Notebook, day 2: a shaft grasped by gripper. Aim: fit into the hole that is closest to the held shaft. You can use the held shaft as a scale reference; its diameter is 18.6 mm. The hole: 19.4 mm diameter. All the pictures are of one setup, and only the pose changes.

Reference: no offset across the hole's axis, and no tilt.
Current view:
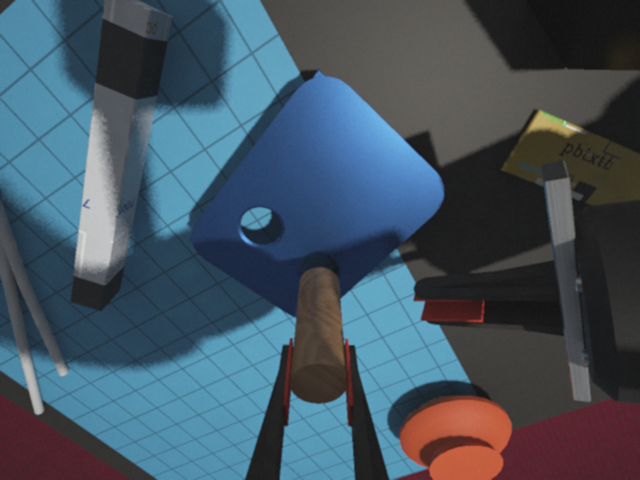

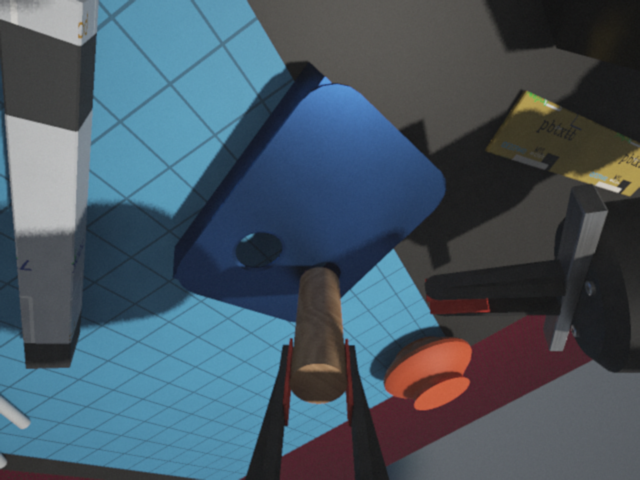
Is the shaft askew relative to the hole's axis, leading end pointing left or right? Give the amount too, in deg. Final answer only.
right, 12°
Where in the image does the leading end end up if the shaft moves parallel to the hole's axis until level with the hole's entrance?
(317, 278)
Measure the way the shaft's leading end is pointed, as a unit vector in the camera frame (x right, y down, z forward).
[0.00, -0.46, 0.89]

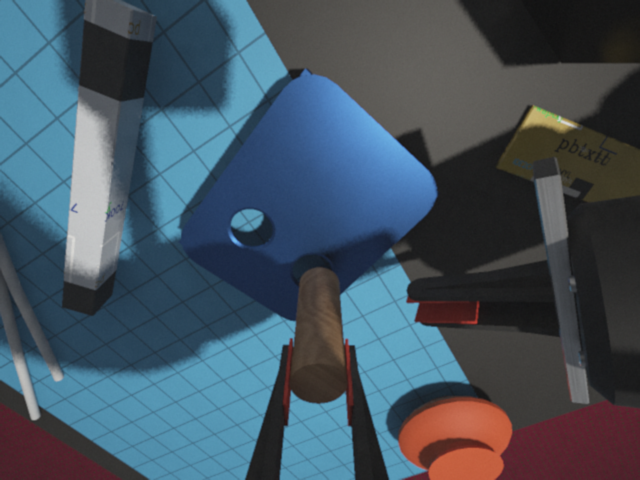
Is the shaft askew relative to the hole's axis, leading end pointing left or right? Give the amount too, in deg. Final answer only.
0°
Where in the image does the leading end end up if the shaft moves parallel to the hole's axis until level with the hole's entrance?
(319, 273)
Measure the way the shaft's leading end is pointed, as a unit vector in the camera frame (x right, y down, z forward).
[0.00, -0.46, 0.89]

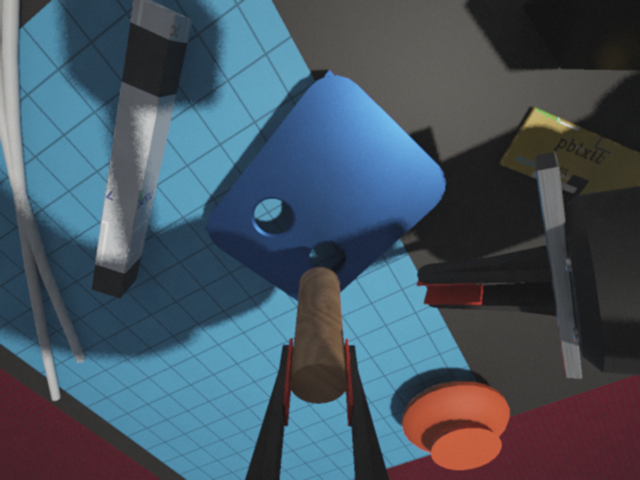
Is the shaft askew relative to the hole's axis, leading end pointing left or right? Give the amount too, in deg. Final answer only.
0°
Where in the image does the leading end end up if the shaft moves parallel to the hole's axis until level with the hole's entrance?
(319, 258)
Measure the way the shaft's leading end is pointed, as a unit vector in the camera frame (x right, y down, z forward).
[0.00, -0.46, 0.89]

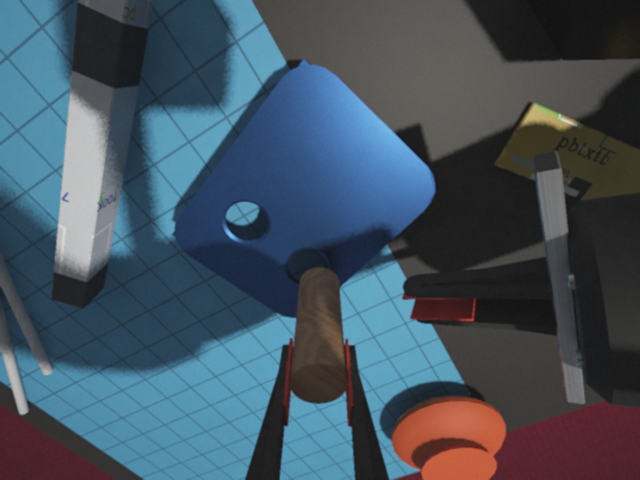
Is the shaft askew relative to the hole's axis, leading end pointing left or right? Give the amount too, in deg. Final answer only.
0°
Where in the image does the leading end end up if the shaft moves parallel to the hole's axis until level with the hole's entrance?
(319, 274)
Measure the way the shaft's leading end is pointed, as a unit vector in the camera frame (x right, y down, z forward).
[0.00, -0.46, 0.89]

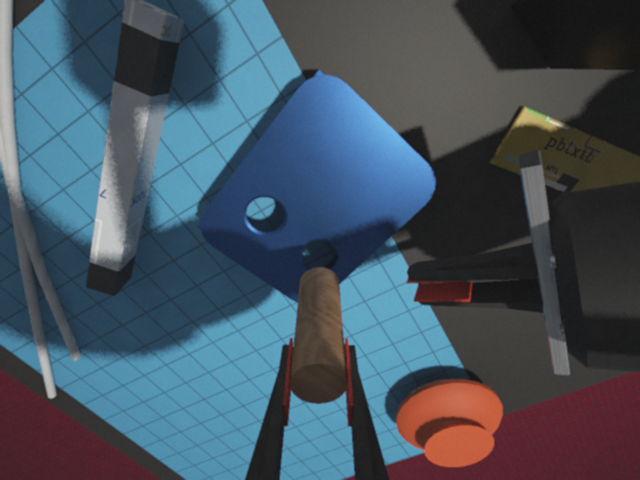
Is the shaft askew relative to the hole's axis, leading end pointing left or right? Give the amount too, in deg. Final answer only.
0°
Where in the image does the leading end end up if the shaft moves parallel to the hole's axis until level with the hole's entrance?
(320, 257)
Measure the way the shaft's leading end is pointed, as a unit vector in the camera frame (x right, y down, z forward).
[0.00, -0.46, 0.89]
